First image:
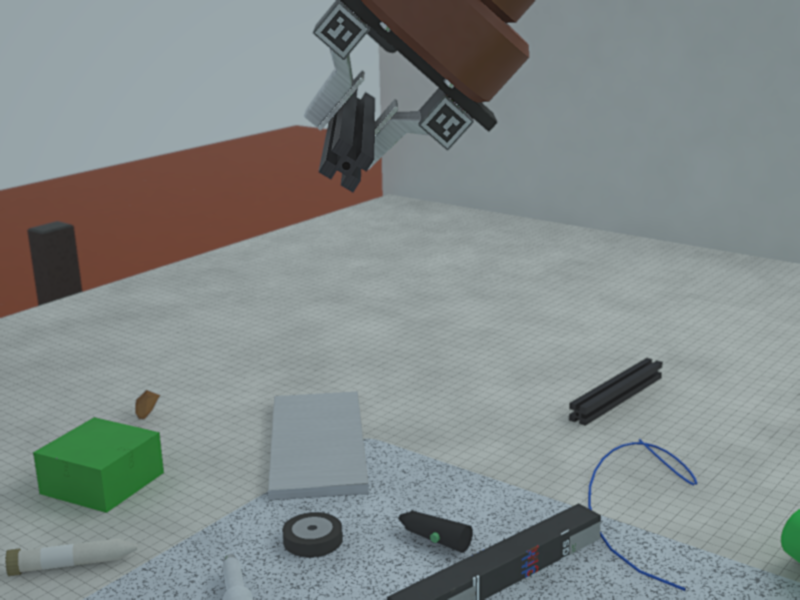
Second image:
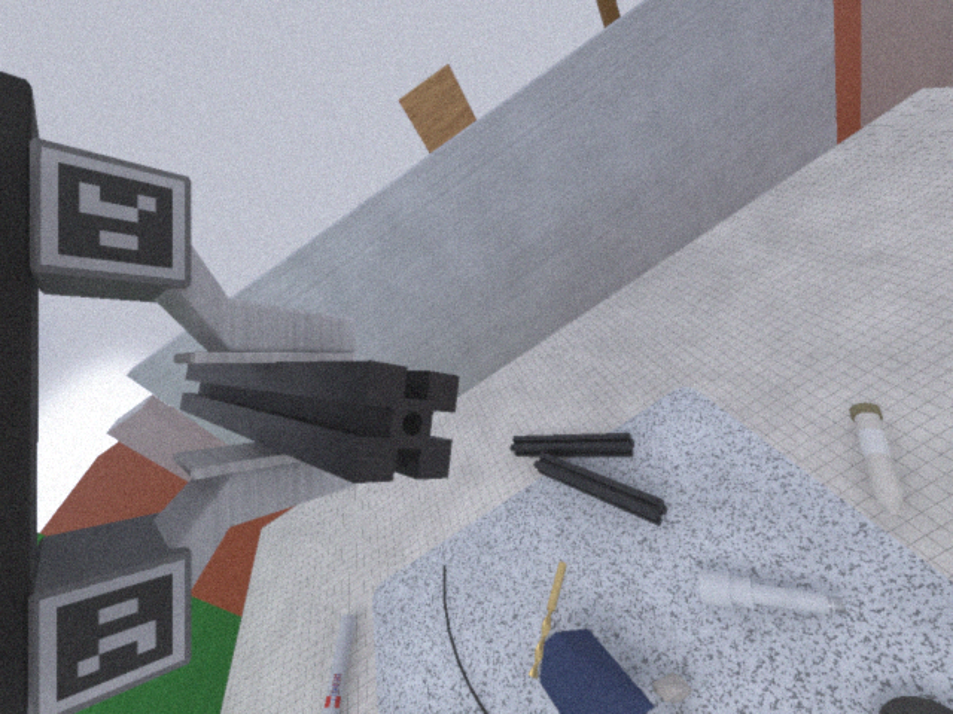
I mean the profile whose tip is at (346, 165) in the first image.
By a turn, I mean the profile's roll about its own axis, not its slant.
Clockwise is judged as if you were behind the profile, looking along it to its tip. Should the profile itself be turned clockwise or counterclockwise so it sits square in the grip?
counterclockwise
